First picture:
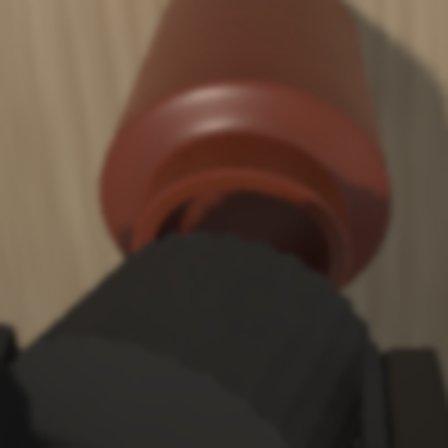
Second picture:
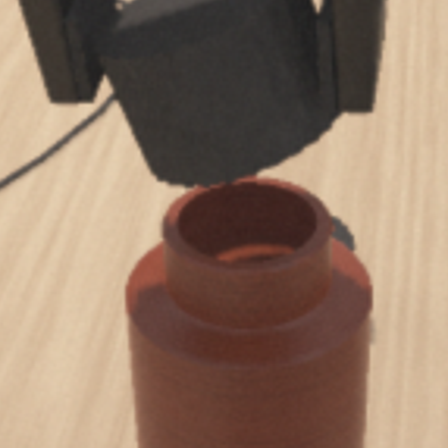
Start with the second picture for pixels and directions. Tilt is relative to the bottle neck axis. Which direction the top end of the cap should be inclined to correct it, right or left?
It should be inclined to the right.
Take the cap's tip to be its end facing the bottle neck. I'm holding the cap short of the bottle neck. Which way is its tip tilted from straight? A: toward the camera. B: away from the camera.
A
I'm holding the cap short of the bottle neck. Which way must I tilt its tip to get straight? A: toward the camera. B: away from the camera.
B
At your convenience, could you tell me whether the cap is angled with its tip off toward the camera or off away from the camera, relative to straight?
Toward
